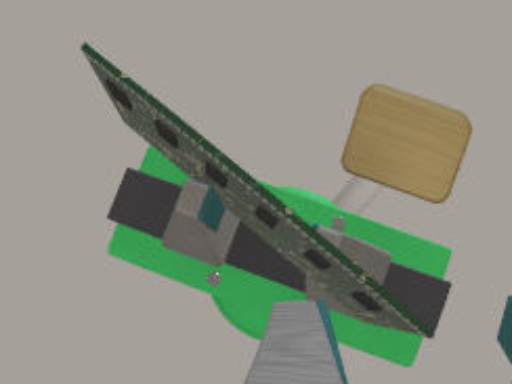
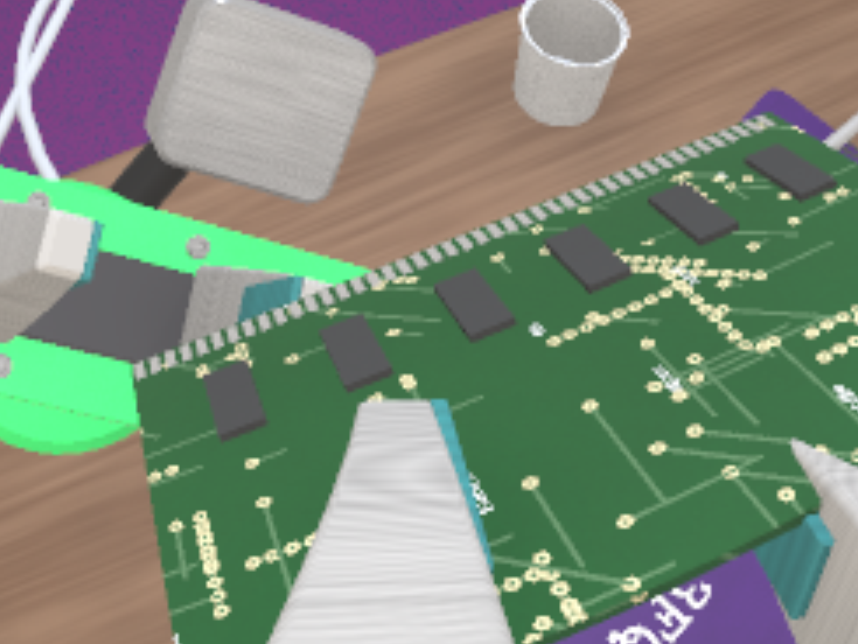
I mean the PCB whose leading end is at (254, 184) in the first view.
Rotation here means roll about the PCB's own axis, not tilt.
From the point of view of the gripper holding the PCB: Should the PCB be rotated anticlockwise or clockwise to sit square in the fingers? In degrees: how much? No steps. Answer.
clockwise, 19°

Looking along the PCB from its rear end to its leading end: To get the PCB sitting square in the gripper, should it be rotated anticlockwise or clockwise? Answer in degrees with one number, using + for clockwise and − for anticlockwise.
+19

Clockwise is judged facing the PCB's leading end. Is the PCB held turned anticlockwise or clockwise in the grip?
clockwise

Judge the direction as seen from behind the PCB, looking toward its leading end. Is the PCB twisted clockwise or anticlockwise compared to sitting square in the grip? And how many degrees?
anticlockwise, 19°
